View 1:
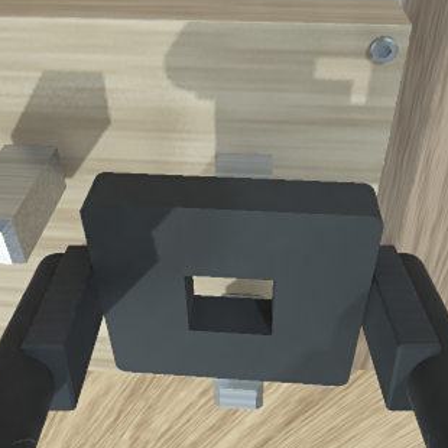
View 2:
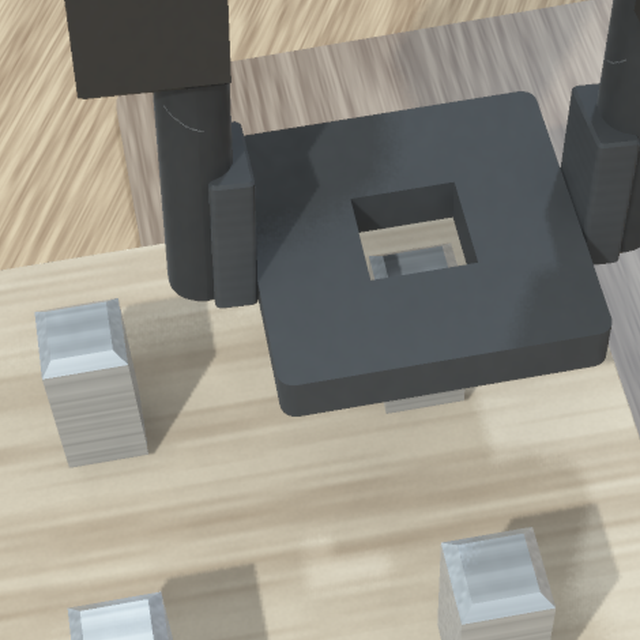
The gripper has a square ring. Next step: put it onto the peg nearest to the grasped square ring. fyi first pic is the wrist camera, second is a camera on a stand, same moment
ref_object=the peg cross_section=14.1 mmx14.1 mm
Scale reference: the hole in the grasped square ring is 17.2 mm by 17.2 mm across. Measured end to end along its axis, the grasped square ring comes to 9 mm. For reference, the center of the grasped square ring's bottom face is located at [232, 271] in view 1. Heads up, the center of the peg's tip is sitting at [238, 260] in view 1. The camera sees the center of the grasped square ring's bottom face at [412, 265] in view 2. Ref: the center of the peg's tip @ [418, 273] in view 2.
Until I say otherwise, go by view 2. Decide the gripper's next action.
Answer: It's lined up and straight, so guide it straight on.

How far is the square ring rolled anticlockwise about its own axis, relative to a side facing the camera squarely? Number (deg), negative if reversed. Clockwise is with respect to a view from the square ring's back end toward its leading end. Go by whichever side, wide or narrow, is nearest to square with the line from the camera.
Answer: 12
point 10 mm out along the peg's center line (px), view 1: [235, 300]
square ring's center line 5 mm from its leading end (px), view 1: [231, 290]
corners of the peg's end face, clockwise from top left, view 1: [214, 243], [262, 245], [261, 277], [215, 275]
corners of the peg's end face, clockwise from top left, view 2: [382, 255], [442, 245], [455, 292], [394, 302]
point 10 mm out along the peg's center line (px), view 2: [419, 234]
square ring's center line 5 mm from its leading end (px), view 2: [413, 245]
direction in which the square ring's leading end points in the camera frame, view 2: [0.05, 0.53, 0.85]
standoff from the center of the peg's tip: 3 mm
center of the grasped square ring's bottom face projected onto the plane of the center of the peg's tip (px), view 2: [412, 275]
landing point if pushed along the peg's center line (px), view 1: [233, 261]
